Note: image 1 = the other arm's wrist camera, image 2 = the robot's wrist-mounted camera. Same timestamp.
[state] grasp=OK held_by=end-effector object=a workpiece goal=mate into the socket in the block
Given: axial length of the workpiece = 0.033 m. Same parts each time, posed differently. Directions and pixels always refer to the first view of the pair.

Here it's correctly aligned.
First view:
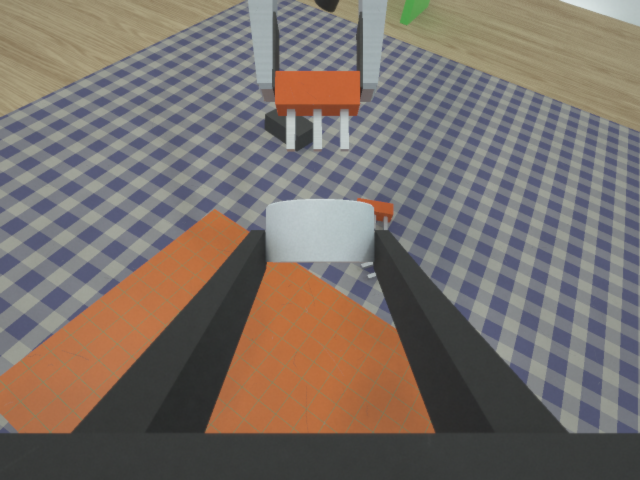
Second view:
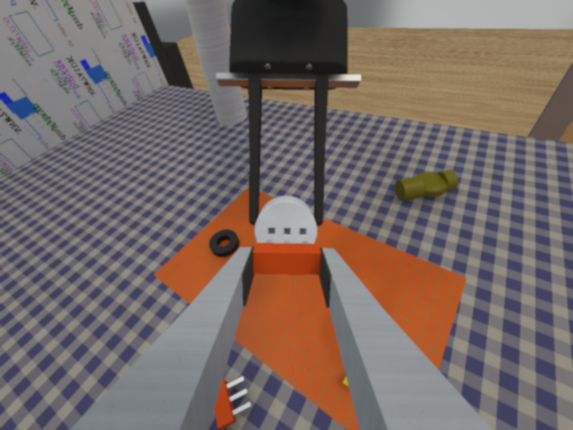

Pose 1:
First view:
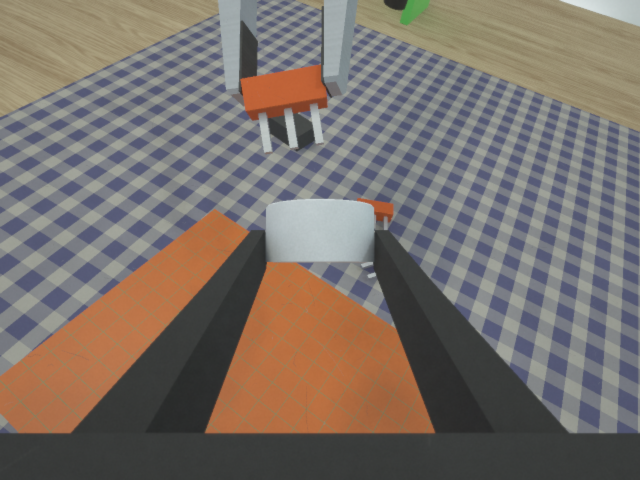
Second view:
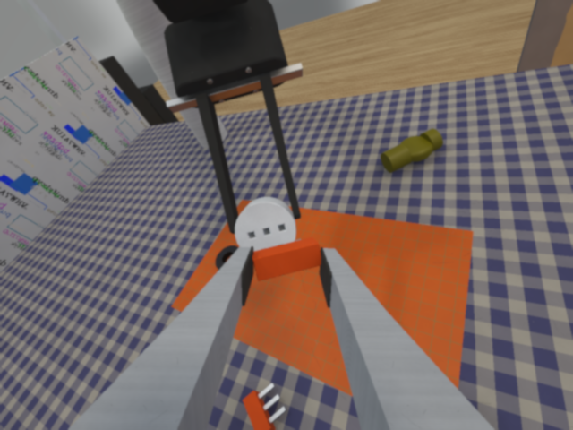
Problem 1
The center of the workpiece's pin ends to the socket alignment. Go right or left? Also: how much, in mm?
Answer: 10.6 mm right

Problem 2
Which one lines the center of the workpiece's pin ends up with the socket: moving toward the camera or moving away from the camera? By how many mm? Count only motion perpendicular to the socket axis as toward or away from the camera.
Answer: 5.3 mm toward

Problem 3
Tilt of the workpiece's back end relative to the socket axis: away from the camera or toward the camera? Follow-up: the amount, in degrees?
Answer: 2° toward

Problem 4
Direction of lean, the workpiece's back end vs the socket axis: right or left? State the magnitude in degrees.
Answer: 9° left
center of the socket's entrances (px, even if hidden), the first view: (317, 207)
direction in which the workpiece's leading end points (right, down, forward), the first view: [0.16, 0.99, -0.03]

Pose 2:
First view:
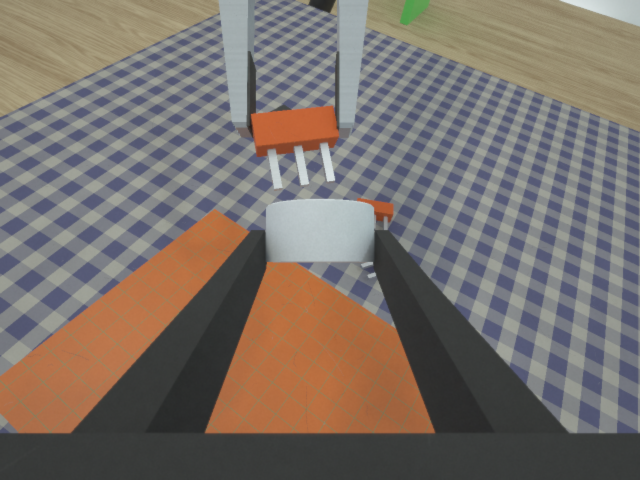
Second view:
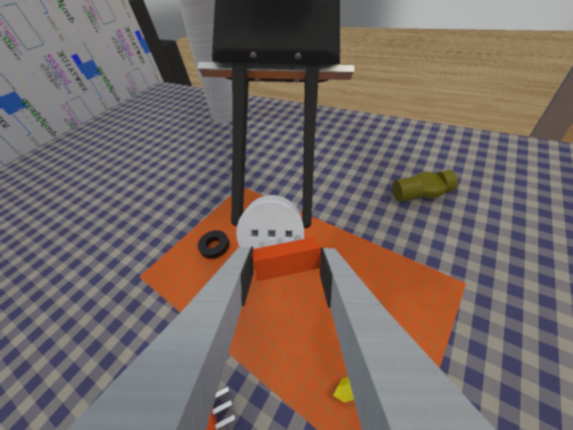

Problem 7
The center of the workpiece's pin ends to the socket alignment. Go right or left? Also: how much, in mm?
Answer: 5.8 mm right

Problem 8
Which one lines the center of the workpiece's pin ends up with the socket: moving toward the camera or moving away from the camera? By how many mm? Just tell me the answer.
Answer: 1.4 mm toward

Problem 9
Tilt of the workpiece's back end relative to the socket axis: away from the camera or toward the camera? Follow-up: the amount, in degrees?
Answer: 4° away

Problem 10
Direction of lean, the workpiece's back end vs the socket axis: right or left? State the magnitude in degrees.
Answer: 11° left
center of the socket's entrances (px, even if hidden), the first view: (317, 207)
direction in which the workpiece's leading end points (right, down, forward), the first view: [0.19, 0.97, -0.13]

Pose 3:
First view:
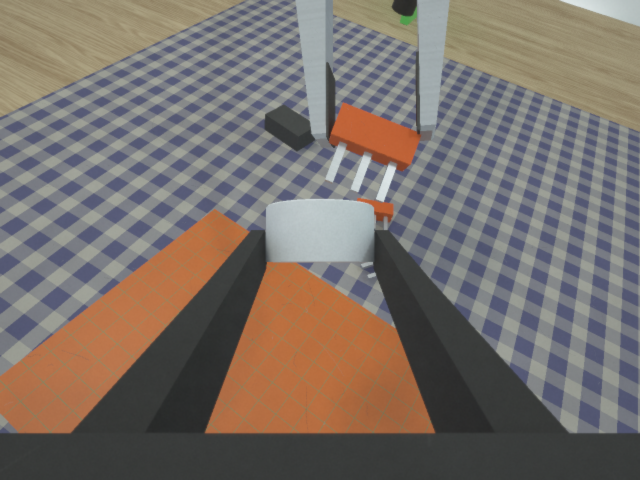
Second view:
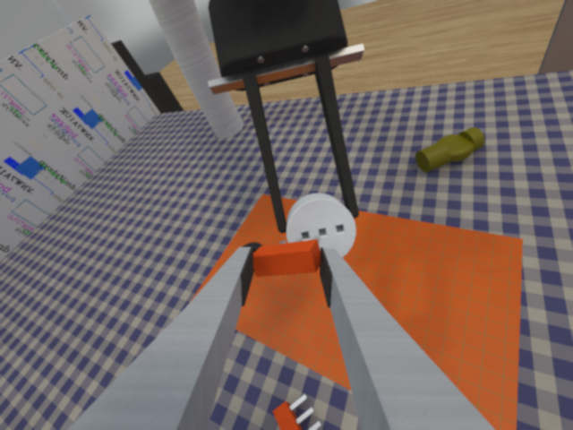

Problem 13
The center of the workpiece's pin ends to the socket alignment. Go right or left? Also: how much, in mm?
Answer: 16.1 mm left

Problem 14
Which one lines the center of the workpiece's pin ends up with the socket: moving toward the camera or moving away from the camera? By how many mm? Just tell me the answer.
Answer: 0.8 mm toward

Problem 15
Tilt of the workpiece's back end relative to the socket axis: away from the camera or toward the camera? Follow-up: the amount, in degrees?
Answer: 2° away

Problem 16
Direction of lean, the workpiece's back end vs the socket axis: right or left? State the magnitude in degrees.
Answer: 21° right
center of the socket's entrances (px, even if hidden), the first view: (317, 207)
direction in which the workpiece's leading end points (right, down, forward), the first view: [-0.35, 0.93, -0.07]
